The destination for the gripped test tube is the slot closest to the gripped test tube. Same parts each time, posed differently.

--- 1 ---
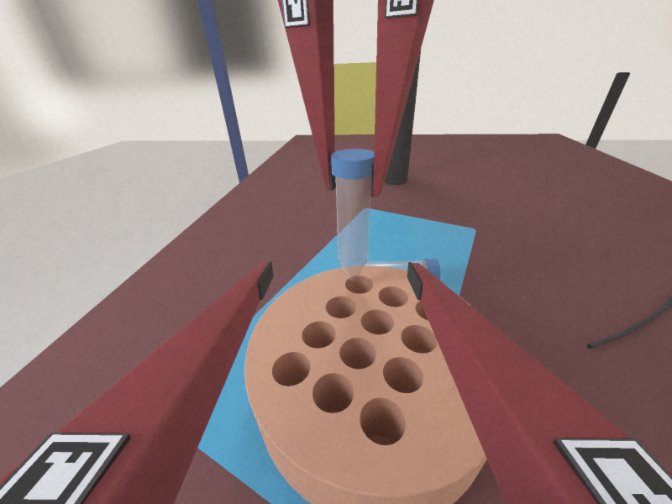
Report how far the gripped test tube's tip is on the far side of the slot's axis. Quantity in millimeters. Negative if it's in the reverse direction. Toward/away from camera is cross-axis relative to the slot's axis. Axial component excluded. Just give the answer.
-4
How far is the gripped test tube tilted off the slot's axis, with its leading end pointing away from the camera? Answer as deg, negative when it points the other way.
0

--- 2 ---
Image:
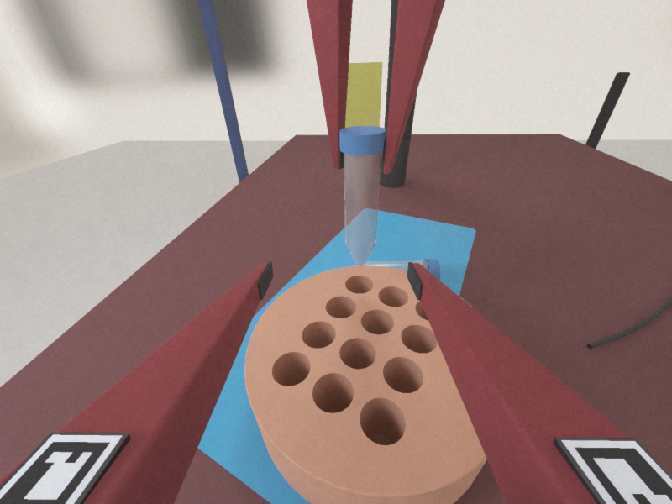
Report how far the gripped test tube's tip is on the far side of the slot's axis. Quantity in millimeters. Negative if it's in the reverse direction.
-3
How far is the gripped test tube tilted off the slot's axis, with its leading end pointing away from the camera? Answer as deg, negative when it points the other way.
0

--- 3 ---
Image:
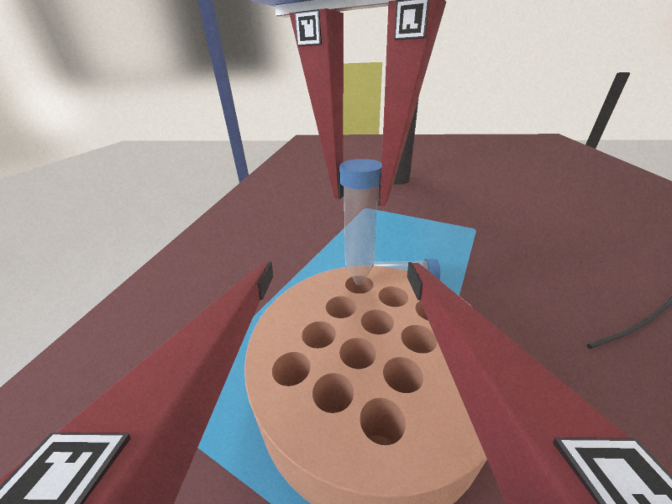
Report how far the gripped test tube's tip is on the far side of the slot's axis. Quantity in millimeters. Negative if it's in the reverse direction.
0
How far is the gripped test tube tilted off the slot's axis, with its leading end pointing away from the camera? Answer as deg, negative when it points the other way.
0

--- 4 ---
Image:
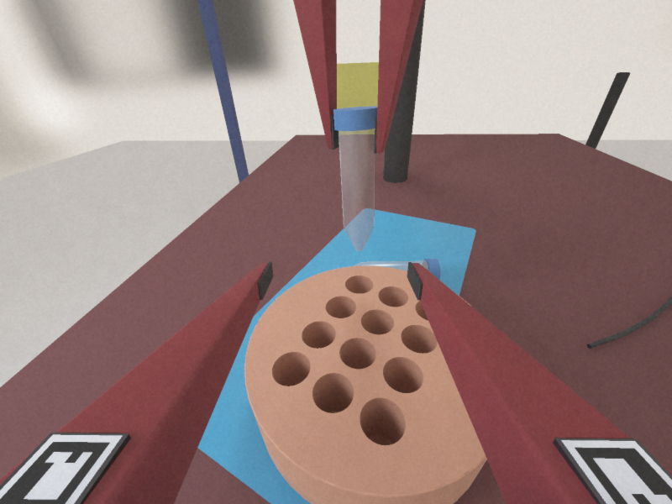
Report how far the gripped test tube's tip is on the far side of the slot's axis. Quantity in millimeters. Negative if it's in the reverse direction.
3
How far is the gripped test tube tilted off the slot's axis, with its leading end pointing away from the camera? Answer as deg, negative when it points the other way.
-4

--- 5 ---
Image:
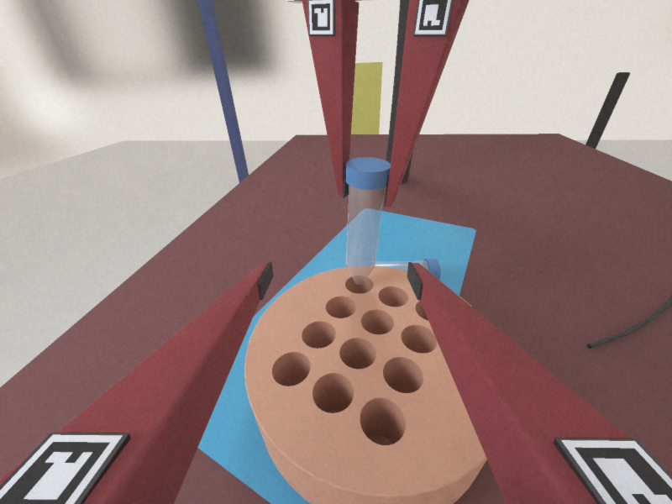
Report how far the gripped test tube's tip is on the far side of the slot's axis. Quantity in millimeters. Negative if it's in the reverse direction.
-2
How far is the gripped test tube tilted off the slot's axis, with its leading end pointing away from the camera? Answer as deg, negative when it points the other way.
2

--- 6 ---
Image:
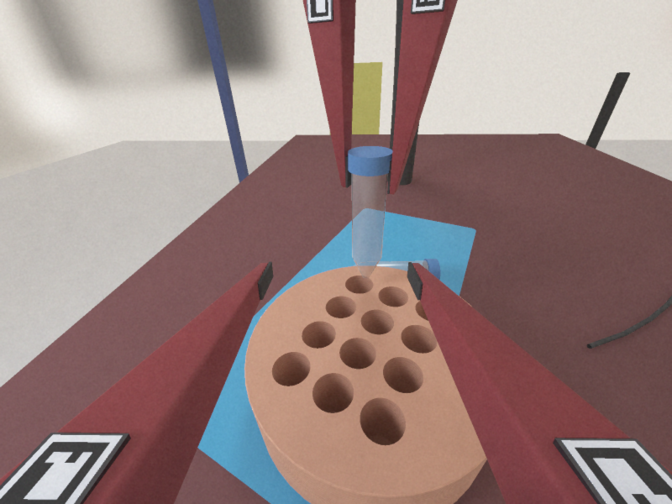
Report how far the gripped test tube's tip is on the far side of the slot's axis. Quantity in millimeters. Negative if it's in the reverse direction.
-2
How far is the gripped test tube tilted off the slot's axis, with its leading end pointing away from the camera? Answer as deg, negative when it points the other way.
0

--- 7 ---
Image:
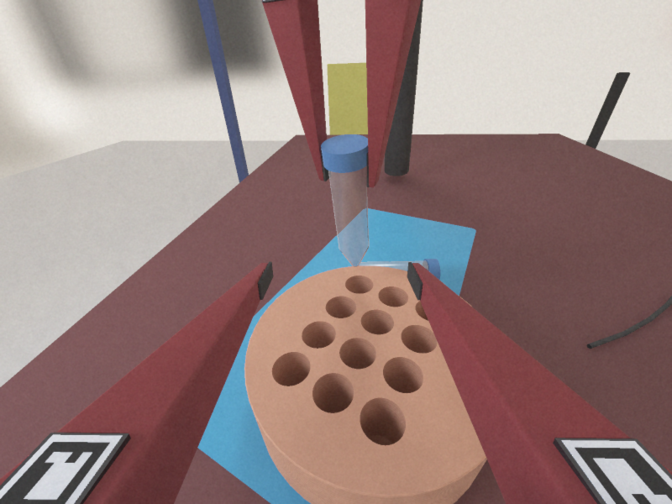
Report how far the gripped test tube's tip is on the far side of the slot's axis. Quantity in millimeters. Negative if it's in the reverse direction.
1
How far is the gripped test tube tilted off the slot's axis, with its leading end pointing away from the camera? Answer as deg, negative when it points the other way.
9

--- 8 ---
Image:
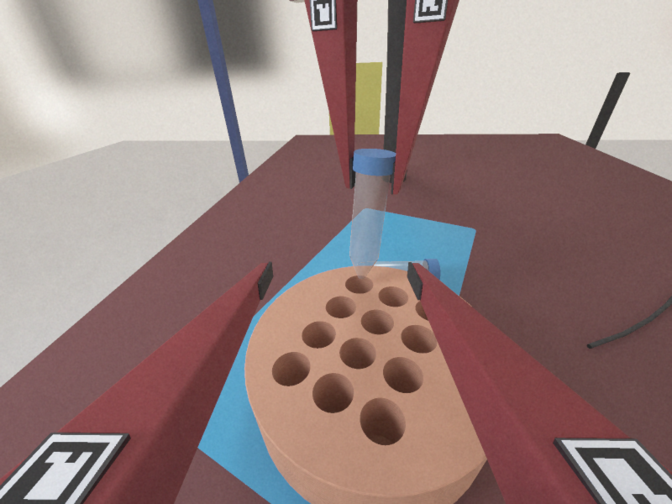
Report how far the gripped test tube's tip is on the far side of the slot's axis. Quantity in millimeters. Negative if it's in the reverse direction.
0
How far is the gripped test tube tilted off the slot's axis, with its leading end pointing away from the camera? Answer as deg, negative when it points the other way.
-3
